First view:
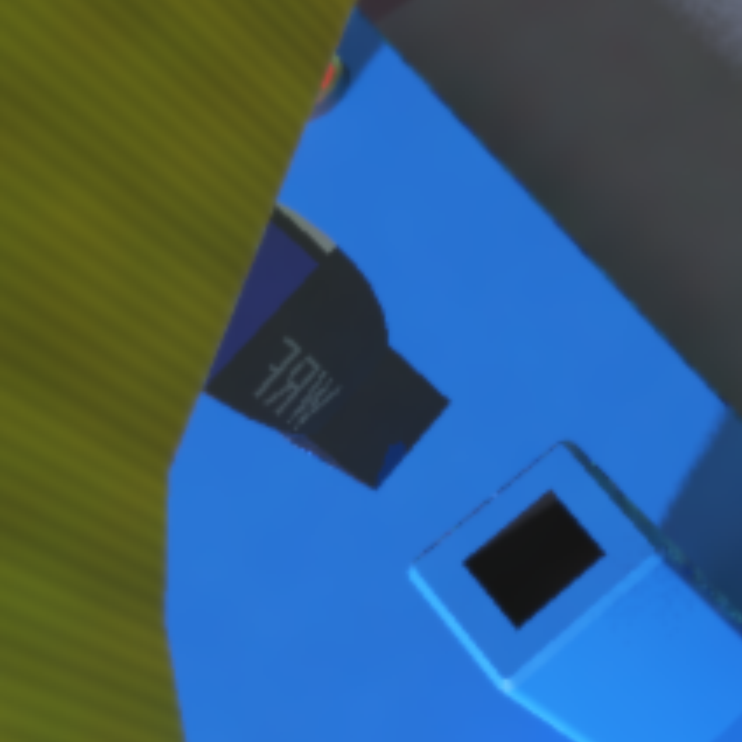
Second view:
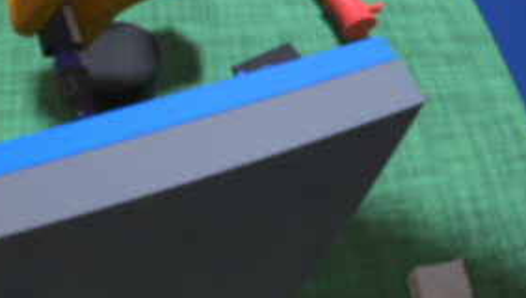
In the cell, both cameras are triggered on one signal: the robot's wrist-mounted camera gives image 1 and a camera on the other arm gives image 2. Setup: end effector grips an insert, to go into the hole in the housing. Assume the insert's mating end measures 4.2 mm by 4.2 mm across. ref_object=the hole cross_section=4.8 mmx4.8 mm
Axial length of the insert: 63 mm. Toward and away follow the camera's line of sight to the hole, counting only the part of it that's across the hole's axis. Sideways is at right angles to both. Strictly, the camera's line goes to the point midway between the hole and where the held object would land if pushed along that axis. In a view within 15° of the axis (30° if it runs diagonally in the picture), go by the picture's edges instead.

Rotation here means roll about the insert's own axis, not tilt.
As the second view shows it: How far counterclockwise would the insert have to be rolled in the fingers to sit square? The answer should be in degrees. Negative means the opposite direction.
-26
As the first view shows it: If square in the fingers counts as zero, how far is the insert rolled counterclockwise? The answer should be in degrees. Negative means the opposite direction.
-26
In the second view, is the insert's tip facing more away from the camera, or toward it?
Toward
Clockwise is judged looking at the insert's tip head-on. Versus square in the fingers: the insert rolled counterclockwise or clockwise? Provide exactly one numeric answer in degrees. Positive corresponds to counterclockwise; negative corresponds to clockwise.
26
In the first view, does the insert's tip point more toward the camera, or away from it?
Away
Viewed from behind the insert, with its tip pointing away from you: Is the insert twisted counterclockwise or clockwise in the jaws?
Clockwise
